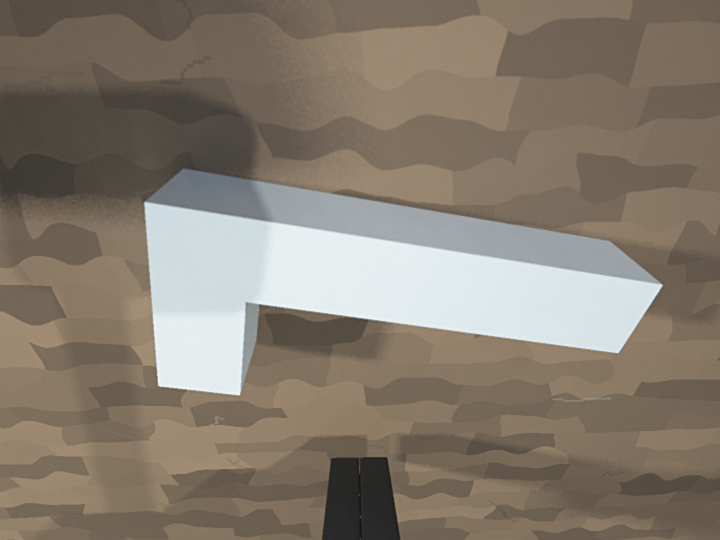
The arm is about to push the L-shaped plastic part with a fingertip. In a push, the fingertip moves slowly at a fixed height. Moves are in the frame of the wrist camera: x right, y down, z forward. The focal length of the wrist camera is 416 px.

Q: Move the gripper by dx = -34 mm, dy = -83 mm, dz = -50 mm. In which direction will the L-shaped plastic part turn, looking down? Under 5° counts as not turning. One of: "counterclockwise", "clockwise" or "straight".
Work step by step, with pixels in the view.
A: The push goes from [359, 470] to [170, 139].
In the view, it goes mostly up.
The center of mass is at [362, 274]. Projected to the push's height, it's at [362, 280].
The push's line passes left of the center of mass.
Pushing up, left of the center of mass, turns it clockwise.
Answer: clockwise
